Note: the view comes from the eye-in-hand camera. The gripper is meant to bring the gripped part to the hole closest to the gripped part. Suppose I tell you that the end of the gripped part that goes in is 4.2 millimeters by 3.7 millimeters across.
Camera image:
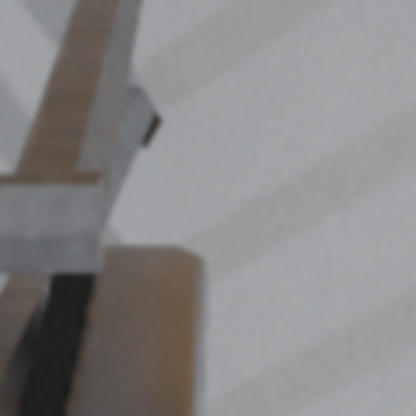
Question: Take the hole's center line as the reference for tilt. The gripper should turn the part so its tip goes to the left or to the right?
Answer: So the tip goes to the left.
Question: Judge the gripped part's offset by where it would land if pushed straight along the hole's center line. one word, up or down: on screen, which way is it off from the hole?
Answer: up
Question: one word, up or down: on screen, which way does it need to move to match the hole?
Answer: down
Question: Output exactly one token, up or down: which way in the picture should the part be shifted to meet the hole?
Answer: down
